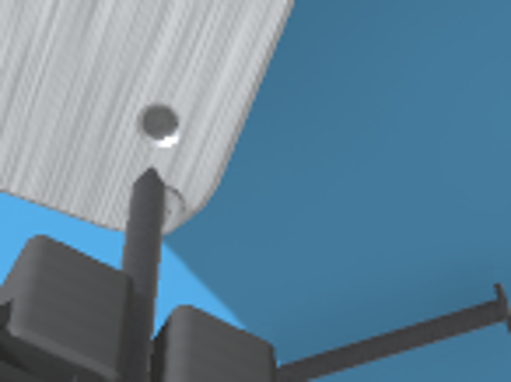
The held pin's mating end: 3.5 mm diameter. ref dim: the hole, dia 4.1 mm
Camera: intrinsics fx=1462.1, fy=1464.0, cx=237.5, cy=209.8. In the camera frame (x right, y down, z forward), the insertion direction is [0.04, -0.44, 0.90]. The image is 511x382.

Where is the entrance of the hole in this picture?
(159, 125)

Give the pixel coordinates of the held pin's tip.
(151, 167)

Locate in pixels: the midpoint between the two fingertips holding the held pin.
(133, 330)

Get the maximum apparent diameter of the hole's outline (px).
37 px

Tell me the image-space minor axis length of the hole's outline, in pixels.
33 px

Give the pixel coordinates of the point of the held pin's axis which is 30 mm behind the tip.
(133, 321)

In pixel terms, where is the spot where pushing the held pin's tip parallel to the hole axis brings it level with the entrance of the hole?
(162, 118)

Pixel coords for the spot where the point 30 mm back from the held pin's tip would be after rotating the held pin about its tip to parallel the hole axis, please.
(119, 316)

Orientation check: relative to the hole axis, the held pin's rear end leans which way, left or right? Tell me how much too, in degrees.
right, 2°

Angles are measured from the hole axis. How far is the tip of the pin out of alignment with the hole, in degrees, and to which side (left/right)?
2 degrees, left

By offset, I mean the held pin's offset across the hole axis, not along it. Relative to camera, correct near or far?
Far

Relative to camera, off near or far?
Near
